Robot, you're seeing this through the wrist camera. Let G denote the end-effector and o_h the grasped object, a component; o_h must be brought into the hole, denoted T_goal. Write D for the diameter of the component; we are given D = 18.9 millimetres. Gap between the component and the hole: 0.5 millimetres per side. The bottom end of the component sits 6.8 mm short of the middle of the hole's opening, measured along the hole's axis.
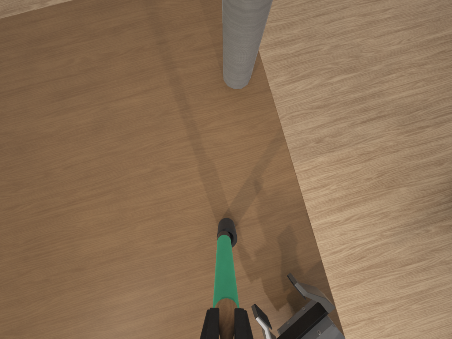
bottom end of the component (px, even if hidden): (223, 237)
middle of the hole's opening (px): (227, 238)
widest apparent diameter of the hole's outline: 13 px
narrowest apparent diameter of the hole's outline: 13 px
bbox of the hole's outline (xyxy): [220, 231, 233, 245]
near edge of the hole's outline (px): (226, 231)
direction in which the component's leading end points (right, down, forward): [-0.03, 0.01, 1.00]
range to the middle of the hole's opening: 25.7 cm
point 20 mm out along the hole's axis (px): (227, 244)
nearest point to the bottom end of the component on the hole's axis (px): (227, 240)

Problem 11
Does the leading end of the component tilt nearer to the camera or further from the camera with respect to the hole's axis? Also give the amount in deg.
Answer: 1.4° nearer

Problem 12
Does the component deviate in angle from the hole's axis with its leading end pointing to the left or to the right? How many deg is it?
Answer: 0.6° left

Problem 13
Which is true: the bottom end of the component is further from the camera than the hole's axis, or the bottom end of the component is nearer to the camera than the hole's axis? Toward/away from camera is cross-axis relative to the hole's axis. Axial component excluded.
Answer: nearer
